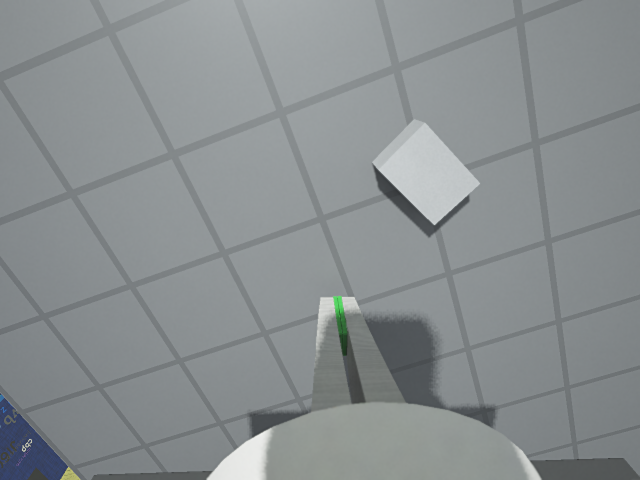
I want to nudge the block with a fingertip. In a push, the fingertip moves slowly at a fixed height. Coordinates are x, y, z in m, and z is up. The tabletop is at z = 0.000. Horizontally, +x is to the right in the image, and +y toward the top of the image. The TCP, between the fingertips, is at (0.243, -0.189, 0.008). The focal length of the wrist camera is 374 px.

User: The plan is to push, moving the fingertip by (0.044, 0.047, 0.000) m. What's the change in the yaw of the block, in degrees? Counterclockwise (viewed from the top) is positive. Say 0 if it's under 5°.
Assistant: 39
